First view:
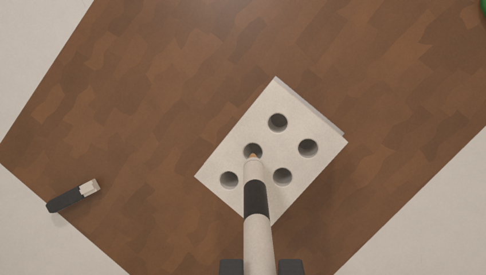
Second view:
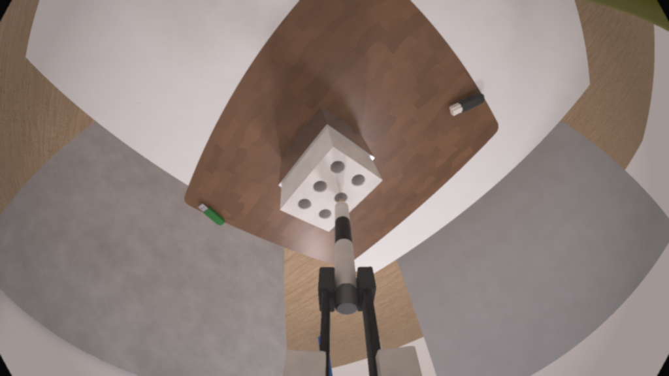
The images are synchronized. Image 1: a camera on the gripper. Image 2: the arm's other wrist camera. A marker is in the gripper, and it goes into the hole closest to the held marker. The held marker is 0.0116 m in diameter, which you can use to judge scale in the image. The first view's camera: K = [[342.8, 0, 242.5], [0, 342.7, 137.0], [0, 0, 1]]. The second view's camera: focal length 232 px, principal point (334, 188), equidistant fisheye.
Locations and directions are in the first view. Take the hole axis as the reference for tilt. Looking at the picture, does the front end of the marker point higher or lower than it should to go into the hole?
higher
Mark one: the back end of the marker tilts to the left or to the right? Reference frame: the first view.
right
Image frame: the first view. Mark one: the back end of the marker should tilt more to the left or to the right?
left
